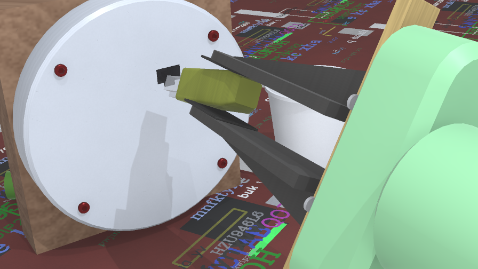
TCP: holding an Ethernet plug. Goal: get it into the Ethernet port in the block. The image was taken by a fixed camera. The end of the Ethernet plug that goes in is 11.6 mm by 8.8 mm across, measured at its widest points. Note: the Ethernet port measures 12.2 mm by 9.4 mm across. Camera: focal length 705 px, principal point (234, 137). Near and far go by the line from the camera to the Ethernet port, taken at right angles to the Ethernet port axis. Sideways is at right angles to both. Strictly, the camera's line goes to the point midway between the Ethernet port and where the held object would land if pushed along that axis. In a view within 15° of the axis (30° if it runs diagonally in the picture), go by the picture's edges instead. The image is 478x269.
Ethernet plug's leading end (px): (175, 85)
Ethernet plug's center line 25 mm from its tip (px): (205, 88)
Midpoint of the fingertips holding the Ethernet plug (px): (213, 84)
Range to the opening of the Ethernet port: 33.7 cm
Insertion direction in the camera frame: [-0.52, -0.34, 0.79]
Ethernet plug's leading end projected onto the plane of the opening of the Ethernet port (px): (160, 76)

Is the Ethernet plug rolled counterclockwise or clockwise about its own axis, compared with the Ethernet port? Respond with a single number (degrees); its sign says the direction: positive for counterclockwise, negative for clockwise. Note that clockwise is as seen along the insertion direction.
-29.6

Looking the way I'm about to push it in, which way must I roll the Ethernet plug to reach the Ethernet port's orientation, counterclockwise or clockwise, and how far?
Counterclockwise, 29.6°.

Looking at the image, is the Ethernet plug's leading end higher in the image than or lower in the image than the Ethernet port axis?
Lower

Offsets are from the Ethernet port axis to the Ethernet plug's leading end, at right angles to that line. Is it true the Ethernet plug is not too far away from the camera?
Yes

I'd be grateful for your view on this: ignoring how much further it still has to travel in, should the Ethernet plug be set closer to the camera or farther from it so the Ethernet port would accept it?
farther
